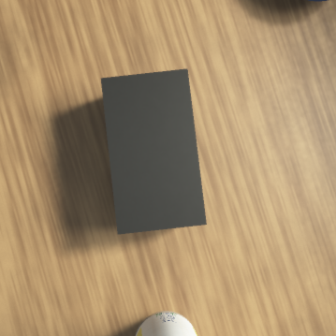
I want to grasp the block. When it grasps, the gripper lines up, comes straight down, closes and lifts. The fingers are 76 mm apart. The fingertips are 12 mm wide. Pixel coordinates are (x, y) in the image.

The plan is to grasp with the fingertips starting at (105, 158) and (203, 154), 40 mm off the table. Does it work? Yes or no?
Yes
